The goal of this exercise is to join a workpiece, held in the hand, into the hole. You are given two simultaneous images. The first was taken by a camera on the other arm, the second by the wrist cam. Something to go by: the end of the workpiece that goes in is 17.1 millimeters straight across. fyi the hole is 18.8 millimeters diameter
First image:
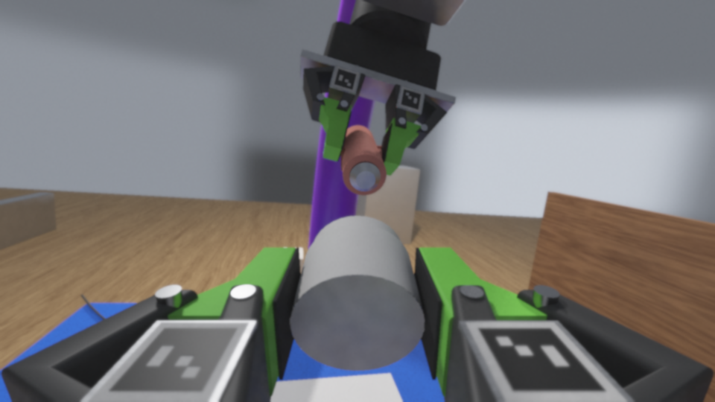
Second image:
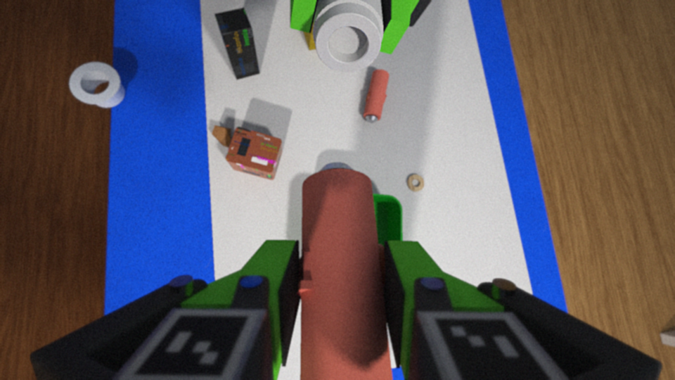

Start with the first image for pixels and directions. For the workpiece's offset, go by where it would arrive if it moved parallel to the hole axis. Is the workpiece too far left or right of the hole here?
right
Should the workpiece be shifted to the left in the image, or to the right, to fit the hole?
It should be shifted to the left.
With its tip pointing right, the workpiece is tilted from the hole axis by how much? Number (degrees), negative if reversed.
3
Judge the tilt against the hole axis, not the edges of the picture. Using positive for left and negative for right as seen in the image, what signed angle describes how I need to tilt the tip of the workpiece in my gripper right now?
3°
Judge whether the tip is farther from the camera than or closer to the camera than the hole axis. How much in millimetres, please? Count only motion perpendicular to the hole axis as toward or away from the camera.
1.4 mm farther
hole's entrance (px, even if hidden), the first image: (357, 254)
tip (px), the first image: (365, 180)
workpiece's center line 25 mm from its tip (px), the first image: (362, 164)
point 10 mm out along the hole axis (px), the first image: (357, 238)
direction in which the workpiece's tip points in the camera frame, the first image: [0.06, 0.45, -0.89]
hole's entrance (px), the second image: (348, 46)
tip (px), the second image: (336, 169)
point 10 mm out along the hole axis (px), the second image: (348, 60)
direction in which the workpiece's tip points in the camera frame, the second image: [-0.04, -0.89, 0.44]
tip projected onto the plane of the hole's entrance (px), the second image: (338, 46)
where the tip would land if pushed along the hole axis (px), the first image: (370, 258)
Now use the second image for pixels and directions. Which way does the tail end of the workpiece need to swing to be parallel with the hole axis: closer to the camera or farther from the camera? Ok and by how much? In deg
1° closer
